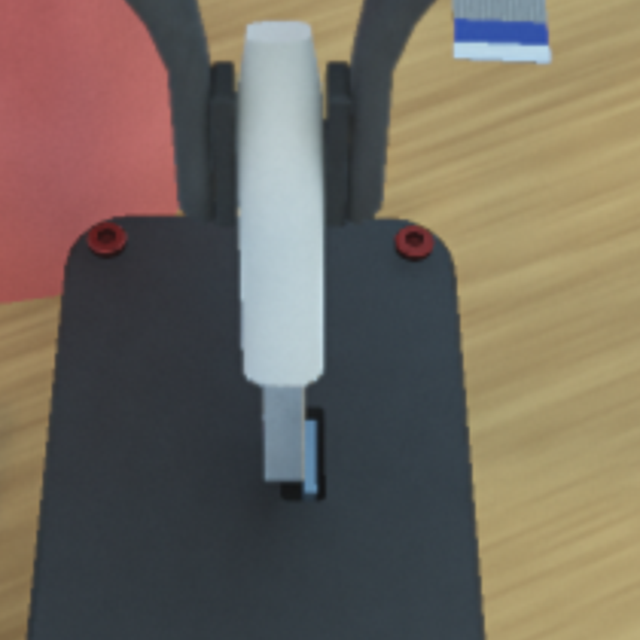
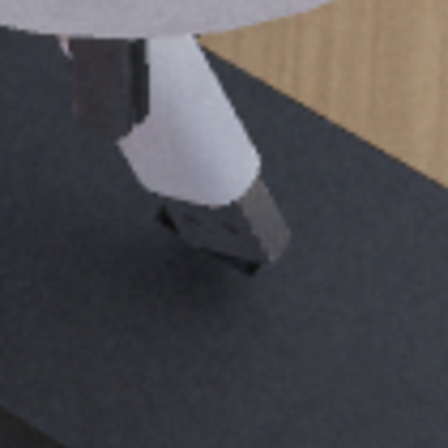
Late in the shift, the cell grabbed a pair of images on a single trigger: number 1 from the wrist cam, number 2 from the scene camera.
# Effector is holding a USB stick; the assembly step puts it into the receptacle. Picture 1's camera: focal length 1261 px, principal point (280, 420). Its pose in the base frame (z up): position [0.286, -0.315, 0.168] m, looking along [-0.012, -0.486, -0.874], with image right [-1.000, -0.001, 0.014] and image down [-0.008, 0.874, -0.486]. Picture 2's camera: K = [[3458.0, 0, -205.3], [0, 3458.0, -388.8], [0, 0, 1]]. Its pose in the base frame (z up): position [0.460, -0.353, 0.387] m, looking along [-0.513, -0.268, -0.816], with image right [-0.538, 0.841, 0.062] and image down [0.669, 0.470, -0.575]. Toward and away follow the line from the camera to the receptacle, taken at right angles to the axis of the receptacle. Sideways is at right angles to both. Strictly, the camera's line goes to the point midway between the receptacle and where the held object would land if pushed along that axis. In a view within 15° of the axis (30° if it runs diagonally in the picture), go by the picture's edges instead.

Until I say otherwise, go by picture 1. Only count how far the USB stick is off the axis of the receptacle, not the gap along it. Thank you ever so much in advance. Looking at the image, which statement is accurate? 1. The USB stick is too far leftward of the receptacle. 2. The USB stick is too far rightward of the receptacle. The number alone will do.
1
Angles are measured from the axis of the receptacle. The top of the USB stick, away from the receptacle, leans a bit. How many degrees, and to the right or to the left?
3.1° to the left
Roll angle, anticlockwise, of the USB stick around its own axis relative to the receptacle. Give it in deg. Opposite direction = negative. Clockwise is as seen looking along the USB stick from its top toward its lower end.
0.0
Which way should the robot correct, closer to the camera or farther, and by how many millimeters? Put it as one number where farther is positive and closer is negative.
+3 mm
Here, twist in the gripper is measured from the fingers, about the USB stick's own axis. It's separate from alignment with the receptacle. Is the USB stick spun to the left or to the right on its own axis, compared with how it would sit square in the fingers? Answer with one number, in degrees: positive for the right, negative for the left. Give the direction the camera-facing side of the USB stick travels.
-0.1
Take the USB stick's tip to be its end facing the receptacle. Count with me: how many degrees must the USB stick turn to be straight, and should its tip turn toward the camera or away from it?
32.9 degrees, away from the camera.
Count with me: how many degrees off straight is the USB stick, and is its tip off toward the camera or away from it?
32.9 degrees, toward the camera.
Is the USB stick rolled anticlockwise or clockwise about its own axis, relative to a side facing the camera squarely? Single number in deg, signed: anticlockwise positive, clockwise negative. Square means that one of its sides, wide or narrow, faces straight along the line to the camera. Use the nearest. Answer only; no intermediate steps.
-0.3
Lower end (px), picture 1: (284, 455)
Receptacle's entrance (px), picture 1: (302, 452)
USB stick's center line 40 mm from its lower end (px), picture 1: (279, 105)
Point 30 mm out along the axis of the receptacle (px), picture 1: (311, 311)
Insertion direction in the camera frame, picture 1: [-0.01, 0.49, 0.87]
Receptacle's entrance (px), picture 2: (213, 230)
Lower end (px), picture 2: (239, 240)
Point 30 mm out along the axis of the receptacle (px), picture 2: (259, 108)
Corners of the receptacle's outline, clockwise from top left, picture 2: (175, 183), (275, 242), (252, 278), (153, 219)
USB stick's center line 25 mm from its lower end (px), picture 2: (156, 94)
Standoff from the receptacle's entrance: 6 mm
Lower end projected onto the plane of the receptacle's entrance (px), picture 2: (230, 262)
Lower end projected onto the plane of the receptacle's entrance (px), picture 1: (283, 477)
